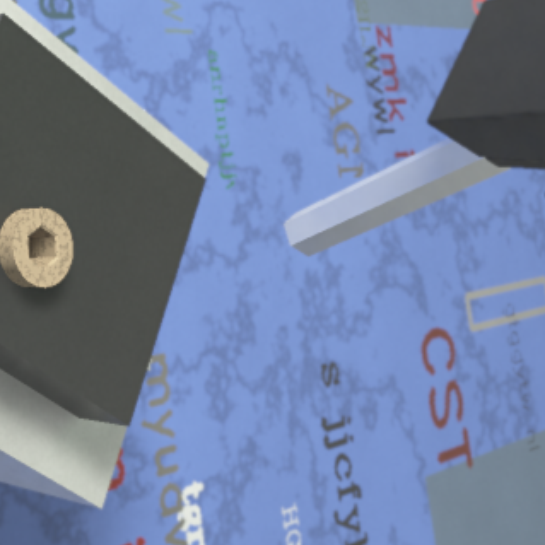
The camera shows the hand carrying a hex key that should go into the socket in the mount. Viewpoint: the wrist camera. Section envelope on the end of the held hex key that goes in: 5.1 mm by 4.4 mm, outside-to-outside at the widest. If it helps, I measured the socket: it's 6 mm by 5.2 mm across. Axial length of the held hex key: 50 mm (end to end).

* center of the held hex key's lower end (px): (299, 235)
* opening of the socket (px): (43, 247)
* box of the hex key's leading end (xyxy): [282, 215, 317, 256]
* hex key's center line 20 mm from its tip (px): (443, 169)
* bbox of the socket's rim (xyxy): [29, 228, 57, 266]
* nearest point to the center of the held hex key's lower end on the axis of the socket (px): (302, 239)
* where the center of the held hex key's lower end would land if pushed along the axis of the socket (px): (41, 244)

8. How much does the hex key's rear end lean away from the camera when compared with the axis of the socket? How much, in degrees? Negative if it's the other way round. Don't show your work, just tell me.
-8

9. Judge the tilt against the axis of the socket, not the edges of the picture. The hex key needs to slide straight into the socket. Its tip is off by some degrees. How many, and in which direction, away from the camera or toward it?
8 degrees, away from the camera.

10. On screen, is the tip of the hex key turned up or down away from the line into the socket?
down

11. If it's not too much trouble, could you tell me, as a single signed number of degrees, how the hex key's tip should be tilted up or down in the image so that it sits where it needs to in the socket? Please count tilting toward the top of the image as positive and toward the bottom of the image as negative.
+17°

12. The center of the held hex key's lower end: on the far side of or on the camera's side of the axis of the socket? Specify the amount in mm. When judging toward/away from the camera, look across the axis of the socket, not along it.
camera's side, 0.4 mm

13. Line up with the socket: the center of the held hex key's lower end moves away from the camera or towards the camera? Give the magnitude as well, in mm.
away, 0.4 mm

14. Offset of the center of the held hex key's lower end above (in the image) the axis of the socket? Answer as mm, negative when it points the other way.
0.4
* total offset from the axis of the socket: 0.6 mm
